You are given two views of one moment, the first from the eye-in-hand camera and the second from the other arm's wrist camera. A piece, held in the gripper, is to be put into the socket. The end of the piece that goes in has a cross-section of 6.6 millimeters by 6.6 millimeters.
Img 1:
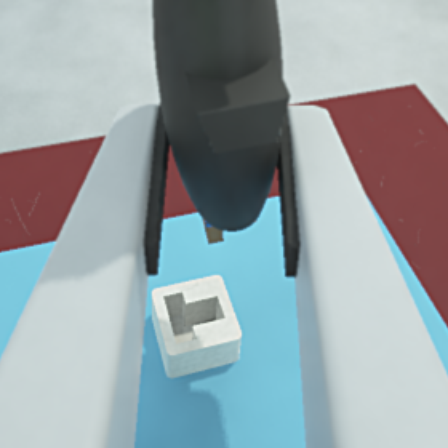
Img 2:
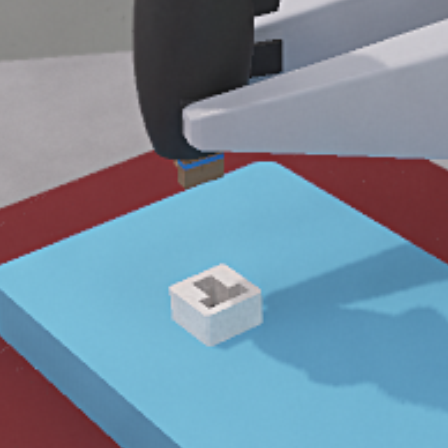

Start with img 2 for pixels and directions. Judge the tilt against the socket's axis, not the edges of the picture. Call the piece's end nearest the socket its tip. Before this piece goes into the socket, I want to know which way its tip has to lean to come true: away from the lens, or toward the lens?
Toward the lens

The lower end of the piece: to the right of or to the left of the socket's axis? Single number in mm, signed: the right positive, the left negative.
-1.9

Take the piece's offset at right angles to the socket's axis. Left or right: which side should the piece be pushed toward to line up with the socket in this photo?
right

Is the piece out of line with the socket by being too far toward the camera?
No

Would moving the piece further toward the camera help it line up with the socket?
Yes

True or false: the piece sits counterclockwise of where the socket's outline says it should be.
False.

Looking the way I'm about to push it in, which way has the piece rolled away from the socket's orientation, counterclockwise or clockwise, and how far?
Clockwise, 5°.
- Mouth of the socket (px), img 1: [195, 313]
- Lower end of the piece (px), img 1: [228, 218]
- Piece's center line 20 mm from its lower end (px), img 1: [220, 103]
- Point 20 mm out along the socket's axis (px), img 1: [200, 217]
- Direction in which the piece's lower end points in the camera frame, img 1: [0.06, 0.79, 0.61]
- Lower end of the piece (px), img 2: [193, 173]
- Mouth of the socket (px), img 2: [215, 289]
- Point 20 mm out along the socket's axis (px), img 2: [206, 175]
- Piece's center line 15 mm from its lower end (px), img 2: [193, 87]
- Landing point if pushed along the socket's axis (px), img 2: [201, 279]
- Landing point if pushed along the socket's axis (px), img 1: [221, 307]
